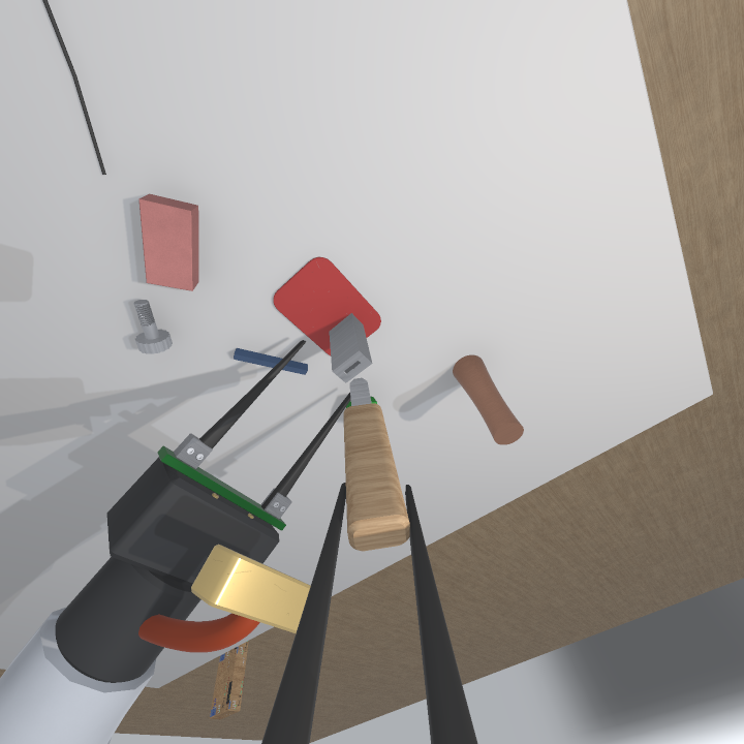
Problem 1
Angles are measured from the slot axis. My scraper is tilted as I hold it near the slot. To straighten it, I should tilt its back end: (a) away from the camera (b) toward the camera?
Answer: a
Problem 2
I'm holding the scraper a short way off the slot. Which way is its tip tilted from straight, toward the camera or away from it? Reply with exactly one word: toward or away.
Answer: away
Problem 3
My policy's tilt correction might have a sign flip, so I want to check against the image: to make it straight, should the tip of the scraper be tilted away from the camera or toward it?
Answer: The tip should be tilted toward the camera.
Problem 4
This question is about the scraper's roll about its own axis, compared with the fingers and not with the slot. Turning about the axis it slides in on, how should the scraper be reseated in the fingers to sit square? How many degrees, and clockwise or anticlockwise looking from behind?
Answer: 7 degrees clockwise
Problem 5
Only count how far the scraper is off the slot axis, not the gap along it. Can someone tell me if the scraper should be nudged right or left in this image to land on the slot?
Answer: It should be nudged left.
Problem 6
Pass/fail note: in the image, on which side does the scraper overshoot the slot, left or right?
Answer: Right
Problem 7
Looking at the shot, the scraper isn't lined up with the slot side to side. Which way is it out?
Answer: Right
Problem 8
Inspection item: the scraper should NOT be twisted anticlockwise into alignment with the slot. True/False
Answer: False
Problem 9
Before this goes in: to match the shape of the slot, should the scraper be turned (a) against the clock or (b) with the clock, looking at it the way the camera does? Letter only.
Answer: a
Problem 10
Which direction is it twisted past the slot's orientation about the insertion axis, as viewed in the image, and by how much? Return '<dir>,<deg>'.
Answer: clockwise,34
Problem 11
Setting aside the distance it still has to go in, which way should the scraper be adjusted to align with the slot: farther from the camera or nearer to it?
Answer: Nearer
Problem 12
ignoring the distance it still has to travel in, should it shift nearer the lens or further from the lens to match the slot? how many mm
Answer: nearer the lens, 4.6 mm
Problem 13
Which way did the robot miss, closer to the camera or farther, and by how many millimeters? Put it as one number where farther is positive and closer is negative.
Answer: +4.6 mm
